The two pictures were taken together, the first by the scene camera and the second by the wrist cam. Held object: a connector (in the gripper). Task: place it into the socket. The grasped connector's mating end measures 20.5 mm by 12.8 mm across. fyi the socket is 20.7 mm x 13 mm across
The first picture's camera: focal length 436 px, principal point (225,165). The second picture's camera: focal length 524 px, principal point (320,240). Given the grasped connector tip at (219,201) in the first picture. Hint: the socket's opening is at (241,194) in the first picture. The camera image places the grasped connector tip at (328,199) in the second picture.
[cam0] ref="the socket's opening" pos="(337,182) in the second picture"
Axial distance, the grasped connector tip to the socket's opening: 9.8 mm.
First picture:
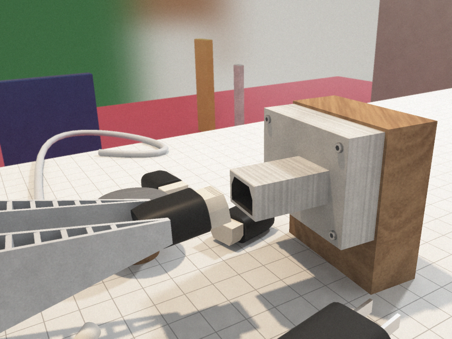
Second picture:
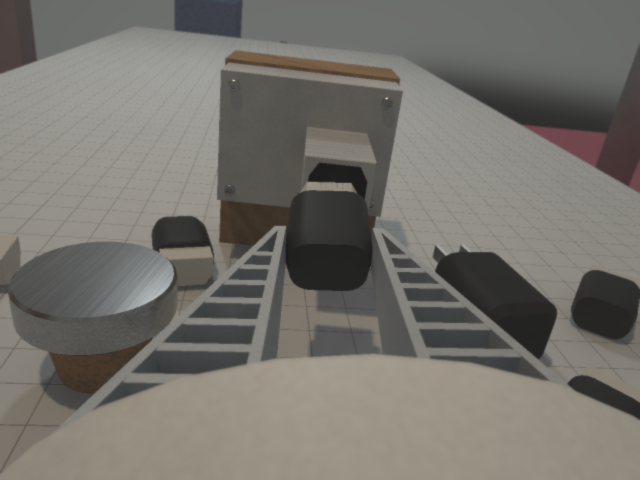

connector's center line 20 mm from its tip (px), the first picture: (179,216)
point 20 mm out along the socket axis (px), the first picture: (201,203)
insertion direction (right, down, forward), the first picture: [0.90, -0.17, 0.40]
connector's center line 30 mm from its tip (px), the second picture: (328,249)
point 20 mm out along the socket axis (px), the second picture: (339,204)
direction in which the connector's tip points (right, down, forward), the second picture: [0.01, -0.55, 0.84]
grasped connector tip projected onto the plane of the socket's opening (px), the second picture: (328,189)
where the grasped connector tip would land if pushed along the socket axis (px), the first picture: (238,197)

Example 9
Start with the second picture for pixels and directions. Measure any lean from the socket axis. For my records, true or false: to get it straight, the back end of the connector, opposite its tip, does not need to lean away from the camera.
True

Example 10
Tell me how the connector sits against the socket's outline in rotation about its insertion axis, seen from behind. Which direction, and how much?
Counterclockwise, 5 degrees

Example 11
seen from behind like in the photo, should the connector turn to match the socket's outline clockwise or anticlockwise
clockwise

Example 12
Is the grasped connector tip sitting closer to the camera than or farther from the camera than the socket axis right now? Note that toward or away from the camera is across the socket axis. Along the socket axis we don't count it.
farther

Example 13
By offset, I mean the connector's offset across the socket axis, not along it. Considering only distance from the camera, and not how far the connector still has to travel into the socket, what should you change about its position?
Move it closer to the camera
